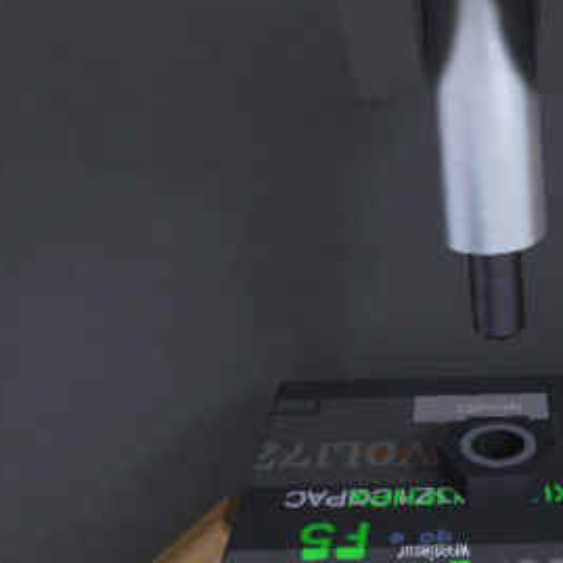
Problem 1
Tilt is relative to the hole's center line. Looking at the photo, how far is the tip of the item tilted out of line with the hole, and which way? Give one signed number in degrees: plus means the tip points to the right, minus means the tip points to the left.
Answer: 3°
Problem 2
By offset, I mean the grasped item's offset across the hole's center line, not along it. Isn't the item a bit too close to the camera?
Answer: No
